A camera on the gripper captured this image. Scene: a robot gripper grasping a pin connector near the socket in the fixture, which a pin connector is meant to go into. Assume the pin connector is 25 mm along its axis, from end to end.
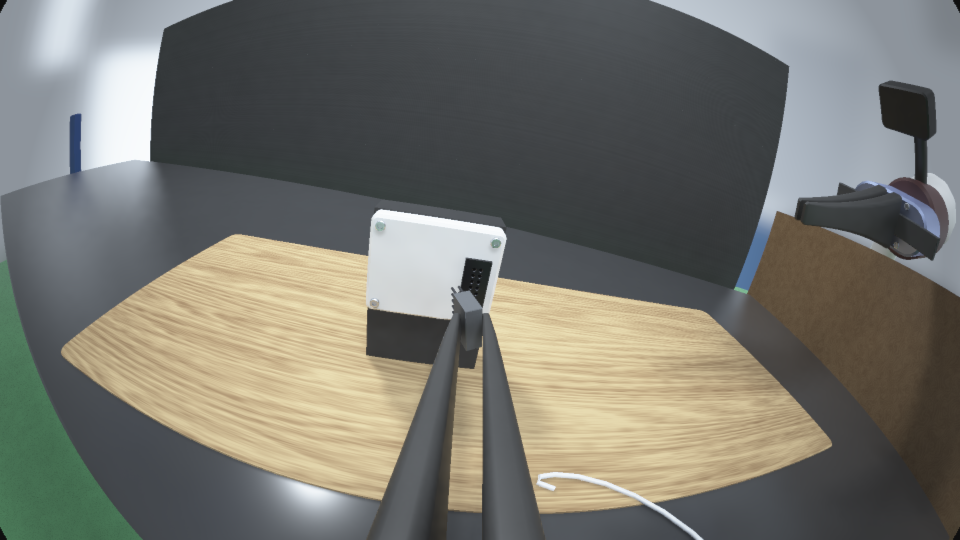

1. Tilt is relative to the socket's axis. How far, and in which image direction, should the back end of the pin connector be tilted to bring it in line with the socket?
17° to the left

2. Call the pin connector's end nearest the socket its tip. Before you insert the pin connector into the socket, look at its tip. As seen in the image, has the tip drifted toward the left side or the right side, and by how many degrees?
The left side, 17 degrees

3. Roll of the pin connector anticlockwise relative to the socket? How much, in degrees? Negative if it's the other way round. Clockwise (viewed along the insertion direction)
+12

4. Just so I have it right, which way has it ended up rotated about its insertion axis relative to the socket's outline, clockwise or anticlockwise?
Anticlockwise

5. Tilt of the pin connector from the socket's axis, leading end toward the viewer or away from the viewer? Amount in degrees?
5° toward

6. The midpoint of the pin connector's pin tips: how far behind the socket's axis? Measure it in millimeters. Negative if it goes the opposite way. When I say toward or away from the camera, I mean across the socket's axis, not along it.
+3.5

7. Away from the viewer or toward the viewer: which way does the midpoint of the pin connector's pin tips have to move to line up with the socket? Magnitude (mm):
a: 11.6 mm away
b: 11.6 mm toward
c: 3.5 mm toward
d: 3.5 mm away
c
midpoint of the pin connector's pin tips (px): (456, 302)
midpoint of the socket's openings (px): (474, 285)
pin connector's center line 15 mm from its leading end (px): (466, 318)
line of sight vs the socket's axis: 26°
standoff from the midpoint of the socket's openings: 11.0 mm
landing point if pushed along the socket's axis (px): (455, 292)
